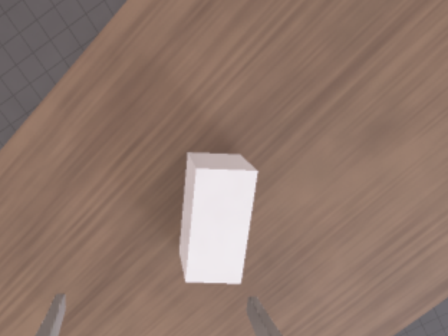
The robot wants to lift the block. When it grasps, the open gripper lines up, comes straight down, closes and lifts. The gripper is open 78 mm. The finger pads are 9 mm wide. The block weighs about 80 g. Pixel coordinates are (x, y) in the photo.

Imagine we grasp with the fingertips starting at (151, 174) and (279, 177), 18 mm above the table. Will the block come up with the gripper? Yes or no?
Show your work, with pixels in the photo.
Way in: clear.
The fingers overlap it by 19 mm from their tips.
Width at the pads: 33 mm
Once gripped, the pads press on it head-on.
Weight: about 80 g
Center of mass: (213, 216), 26 mm horizontally from the middle of where it's gripped
The pads can hold that.
Answer: Yes
